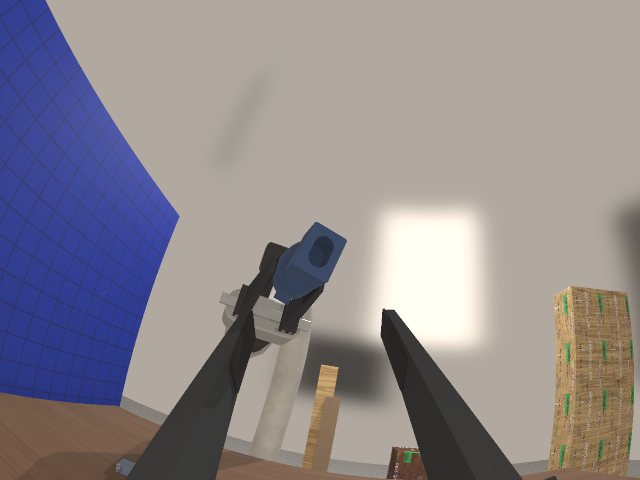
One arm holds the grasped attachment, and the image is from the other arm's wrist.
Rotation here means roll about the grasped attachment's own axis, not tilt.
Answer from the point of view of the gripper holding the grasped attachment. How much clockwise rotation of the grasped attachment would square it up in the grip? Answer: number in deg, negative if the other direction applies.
10.4
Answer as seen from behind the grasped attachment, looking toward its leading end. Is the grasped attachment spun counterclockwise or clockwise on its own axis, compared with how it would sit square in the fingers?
Counterclockwise
